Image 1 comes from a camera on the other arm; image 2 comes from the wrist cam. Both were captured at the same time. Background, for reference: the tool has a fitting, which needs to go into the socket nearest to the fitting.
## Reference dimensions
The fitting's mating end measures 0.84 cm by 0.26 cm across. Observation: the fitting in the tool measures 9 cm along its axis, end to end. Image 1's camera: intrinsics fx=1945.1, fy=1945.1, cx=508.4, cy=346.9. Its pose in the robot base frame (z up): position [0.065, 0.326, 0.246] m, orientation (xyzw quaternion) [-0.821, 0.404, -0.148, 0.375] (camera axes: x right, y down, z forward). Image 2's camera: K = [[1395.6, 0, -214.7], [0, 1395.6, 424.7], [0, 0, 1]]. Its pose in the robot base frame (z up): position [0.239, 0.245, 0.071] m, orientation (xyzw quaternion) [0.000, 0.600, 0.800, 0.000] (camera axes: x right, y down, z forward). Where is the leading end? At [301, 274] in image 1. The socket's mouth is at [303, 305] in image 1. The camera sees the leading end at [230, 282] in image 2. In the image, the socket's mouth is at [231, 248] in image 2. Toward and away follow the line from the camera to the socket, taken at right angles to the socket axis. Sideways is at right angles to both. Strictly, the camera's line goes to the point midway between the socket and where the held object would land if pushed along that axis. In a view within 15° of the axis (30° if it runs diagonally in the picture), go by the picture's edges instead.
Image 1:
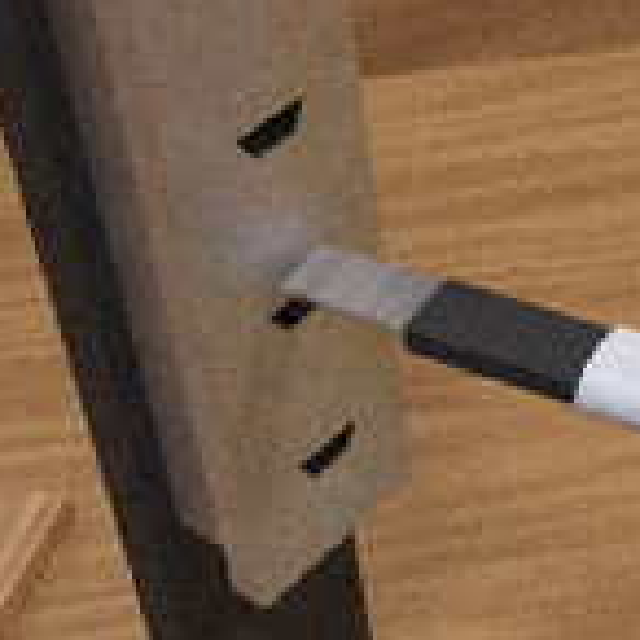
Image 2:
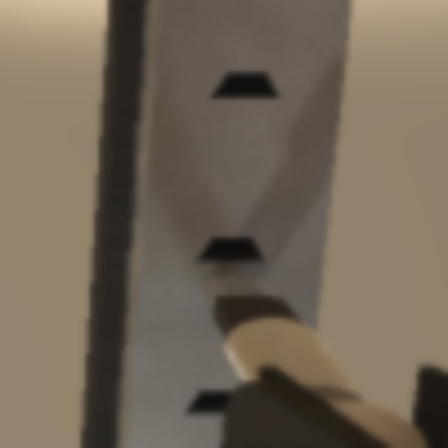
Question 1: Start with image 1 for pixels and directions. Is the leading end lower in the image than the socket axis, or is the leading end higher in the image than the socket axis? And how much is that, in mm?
3 mm higher
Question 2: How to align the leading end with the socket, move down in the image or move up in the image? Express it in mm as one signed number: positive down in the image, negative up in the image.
+3
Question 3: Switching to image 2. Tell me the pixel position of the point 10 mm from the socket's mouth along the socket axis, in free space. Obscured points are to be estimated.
[252, 259]
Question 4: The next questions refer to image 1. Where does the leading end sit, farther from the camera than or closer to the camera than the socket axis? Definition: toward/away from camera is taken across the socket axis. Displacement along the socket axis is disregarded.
closer
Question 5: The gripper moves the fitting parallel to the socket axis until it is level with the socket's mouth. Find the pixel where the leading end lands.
[296, 271]
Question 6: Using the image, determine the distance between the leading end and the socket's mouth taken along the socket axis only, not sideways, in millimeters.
1
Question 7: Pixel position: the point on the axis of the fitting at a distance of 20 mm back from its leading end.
[456, 323]
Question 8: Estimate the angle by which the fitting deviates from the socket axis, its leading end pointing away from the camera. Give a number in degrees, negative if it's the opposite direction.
-4
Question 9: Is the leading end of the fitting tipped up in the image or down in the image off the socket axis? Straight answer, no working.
down
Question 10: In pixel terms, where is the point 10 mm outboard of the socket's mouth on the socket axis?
[369, 339]
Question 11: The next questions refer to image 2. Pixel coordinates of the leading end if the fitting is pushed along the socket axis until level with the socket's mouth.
[229, 281]
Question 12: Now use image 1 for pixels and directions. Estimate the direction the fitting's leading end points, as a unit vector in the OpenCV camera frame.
[-0.86, -0.28, 0.43]
